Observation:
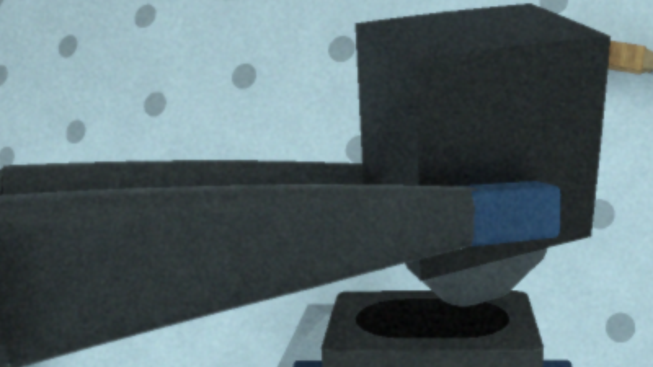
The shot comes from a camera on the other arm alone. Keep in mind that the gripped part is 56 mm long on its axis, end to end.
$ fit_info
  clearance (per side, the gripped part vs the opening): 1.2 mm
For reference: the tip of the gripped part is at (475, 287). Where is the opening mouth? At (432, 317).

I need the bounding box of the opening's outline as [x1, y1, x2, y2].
[355, 298, 509, 338]

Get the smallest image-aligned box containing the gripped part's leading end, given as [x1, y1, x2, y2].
[437, 271, 512, 305]

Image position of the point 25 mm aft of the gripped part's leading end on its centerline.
(478, 181)

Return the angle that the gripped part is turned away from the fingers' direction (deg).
82°

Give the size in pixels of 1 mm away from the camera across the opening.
1.8

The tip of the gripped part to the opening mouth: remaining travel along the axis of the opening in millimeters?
6.6 mm

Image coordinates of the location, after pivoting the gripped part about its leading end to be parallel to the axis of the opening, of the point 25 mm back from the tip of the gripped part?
(477, 172)

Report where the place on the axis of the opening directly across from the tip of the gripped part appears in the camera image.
(432, 288)

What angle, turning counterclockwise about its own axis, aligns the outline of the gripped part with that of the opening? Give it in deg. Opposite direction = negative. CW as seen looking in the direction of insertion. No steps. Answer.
-26

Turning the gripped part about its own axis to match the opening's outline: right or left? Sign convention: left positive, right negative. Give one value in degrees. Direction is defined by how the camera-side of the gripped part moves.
+26

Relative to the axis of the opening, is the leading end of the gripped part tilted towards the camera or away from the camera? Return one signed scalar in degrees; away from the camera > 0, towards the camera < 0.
+13

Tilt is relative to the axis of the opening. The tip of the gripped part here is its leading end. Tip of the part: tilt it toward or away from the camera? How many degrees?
Toward, 13°
